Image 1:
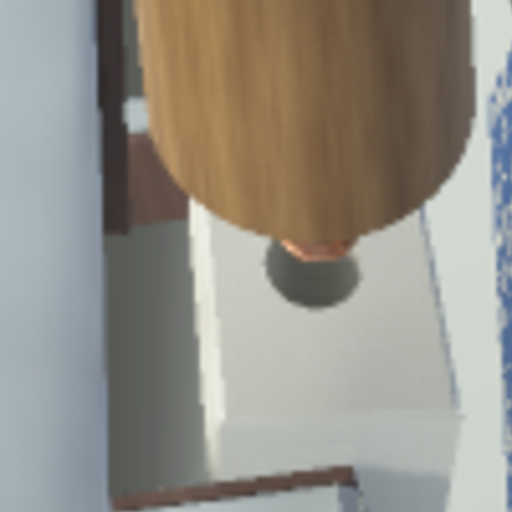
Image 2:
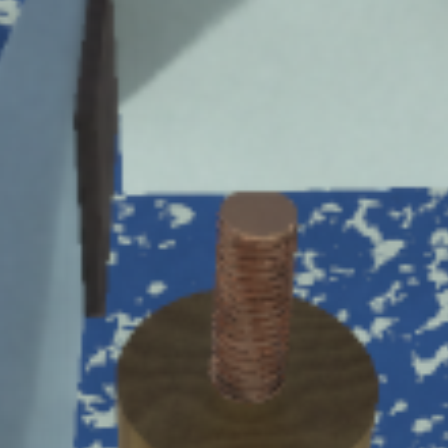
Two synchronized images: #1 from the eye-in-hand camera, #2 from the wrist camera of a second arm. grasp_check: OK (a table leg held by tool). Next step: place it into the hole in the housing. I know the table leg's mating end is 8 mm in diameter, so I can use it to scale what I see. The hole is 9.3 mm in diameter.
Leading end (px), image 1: (319, 223)
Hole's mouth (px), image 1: (313, 264)
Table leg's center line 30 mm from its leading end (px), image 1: (304, 33)
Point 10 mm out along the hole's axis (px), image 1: (318, 204)
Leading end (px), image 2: (259, 211)
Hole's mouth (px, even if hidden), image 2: (291, 118)
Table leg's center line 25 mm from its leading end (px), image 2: (245, 401)
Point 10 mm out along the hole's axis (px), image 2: (289, 197)
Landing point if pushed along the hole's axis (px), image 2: (259, 120)
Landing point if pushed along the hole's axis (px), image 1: (314, 292)

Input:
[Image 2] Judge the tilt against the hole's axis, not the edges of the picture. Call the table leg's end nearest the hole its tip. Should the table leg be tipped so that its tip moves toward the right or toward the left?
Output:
Its tip should move toward the left.

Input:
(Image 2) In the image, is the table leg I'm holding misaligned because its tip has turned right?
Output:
Yes

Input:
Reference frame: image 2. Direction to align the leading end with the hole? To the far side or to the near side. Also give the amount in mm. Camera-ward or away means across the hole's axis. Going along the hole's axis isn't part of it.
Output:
Far side, 0.5 mm

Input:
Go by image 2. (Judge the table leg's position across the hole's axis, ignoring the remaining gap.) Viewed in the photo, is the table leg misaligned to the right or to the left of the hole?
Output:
Left

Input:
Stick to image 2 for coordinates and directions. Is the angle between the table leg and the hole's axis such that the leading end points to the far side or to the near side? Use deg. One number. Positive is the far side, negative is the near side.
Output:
5

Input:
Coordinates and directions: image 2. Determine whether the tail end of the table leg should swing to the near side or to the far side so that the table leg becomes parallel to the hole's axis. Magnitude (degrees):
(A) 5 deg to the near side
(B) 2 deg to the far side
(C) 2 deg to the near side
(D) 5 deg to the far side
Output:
D
